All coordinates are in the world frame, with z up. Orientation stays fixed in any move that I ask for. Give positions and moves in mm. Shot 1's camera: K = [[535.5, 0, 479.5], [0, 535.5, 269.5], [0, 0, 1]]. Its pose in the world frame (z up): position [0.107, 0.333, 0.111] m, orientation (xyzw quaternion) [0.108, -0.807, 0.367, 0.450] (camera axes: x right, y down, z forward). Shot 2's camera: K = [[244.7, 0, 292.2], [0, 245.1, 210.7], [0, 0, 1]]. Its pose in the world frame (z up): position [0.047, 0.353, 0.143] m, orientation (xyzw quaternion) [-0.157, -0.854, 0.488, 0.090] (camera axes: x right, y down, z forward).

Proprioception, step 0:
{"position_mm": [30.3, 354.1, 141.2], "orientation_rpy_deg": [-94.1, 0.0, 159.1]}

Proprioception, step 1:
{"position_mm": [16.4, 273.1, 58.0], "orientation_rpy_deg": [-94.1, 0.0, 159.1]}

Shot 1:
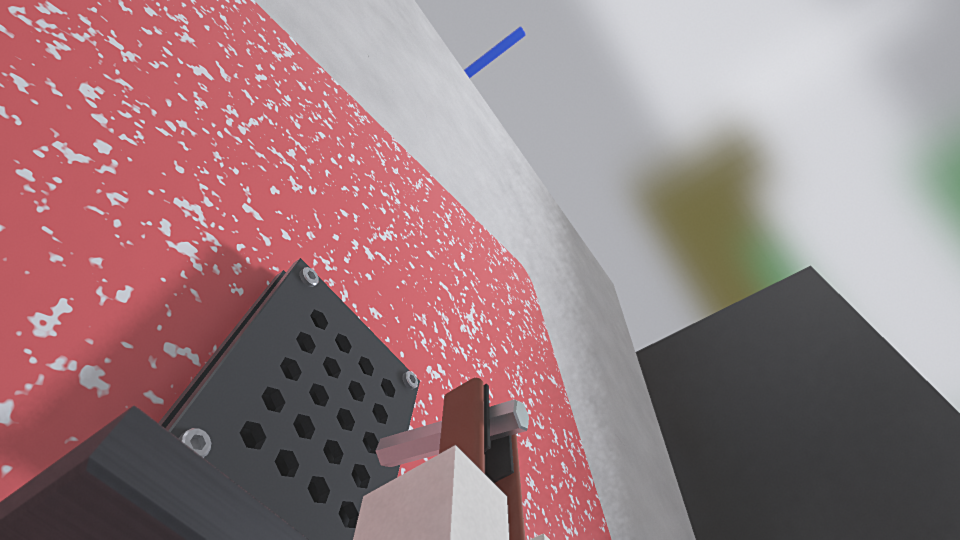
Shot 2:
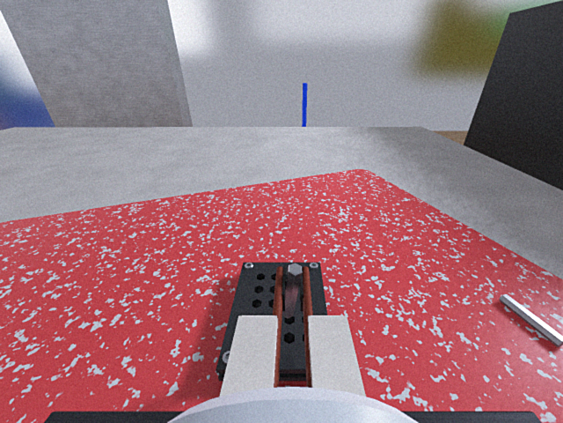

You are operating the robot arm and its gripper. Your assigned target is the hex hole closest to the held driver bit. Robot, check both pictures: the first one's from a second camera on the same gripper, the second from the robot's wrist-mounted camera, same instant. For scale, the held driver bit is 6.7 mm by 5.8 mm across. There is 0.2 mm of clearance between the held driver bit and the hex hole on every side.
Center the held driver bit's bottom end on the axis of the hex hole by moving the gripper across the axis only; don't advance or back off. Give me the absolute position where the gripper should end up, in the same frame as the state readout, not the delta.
[15.6, 273.3, 58.0]
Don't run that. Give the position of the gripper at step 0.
[30.3, 354.1, 141.2]
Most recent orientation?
[-94.1, 0.0, 159.1]
